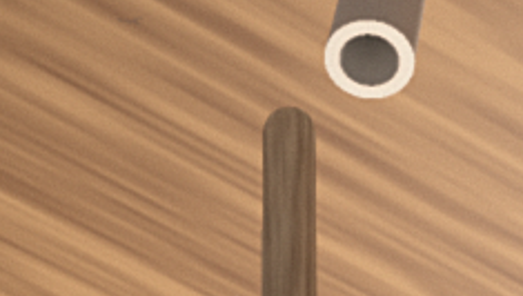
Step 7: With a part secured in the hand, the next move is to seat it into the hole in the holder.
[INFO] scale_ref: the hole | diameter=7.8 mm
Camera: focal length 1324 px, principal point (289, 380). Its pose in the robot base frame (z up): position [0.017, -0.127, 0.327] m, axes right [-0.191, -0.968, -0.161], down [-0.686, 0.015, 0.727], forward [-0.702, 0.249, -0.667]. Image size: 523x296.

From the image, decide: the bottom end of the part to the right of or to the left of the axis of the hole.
Left
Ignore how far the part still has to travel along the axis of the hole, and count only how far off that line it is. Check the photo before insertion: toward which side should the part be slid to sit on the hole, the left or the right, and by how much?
The right, 8.5 mm
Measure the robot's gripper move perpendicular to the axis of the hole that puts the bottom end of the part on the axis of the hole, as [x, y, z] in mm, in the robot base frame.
[6.6, -11.7, 0.0]
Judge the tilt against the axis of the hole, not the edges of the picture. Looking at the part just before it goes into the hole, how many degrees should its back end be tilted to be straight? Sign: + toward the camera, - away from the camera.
+17°
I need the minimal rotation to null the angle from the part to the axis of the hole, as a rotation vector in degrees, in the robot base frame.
[-5, 20, 0]
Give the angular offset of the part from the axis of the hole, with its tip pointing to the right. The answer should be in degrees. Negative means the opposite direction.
-12
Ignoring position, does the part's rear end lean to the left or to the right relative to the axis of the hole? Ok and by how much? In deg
12 deg right
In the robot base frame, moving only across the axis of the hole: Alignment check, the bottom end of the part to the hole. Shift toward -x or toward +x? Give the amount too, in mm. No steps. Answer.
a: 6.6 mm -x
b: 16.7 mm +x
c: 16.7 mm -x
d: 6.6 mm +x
d
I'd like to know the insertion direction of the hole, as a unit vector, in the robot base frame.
[0.00, 0.00, -1.00]
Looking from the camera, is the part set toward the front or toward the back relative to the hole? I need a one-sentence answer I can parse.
It is set toward the back.
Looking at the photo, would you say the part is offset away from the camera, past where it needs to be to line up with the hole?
Yes
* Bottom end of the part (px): (289, 111)
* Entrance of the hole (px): (369, 60)
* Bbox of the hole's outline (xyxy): [338, 34, 399, 86]
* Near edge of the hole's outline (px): (376, 34)
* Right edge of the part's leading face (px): (301, 112)
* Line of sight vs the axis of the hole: 34 deg
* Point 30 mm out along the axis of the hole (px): (336, 212)
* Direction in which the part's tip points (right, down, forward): [0.00, -0.91, 0.41]
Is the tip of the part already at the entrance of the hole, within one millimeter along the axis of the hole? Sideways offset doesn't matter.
Yes
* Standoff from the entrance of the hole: 0.4 mm
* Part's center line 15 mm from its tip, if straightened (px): (269, 182)
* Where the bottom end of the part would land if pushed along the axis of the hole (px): (289, 109)
